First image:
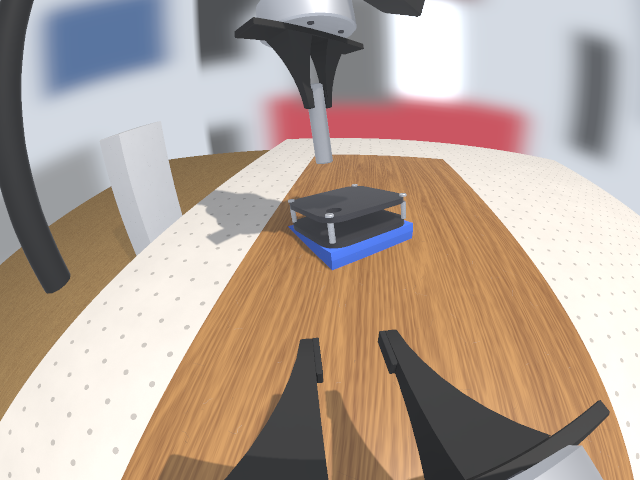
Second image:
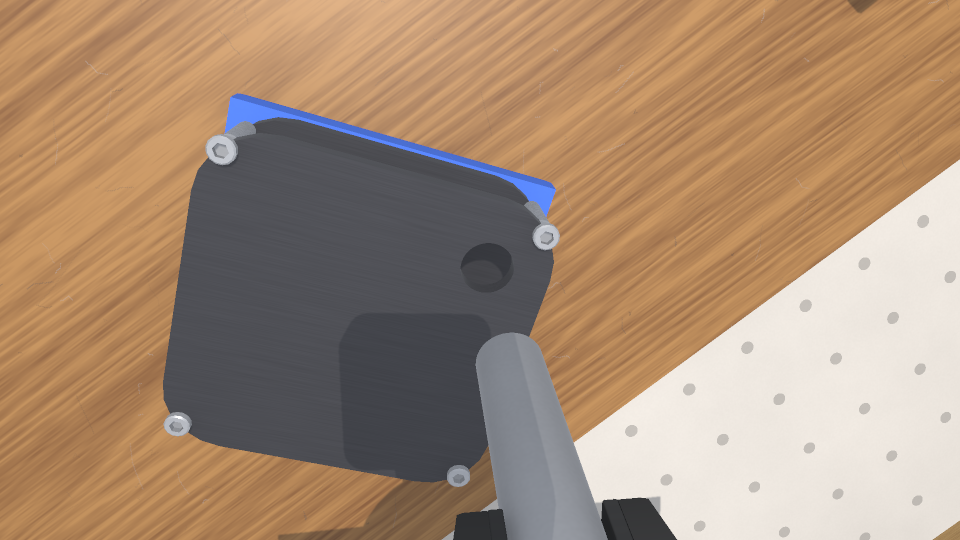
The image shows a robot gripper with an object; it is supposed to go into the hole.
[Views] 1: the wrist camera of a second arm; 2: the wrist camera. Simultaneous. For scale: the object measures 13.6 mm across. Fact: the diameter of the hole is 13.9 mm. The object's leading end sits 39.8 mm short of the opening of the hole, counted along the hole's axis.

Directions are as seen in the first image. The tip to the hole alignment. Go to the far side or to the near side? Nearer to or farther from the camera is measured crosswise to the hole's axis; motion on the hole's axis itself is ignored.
near side

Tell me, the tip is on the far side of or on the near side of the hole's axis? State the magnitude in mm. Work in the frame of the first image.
2.1 mm to the far side

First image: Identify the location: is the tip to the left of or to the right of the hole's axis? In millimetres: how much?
2.6 mm left

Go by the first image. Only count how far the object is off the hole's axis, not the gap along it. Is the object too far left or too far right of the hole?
left
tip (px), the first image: (324, 163)
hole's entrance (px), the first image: (333, 210)
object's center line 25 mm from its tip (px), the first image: (320, 132)
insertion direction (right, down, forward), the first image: [0.13, 0.92, 0.37]
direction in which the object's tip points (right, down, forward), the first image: [0.13, 0.92, 0.37]
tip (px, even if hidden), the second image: (508, 359)
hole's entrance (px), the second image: (487, 268)
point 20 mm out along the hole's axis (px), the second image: (496, 302)
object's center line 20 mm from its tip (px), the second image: (524, 419)
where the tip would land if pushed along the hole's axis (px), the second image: (488, 280)
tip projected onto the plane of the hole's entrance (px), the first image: (330, 209)

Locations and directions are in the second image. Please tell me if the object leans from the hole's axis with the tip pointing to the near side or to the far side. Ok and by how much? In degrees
0°

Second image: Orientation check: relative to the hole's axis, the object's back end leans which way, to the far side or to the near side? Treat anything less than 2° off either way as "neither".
neither
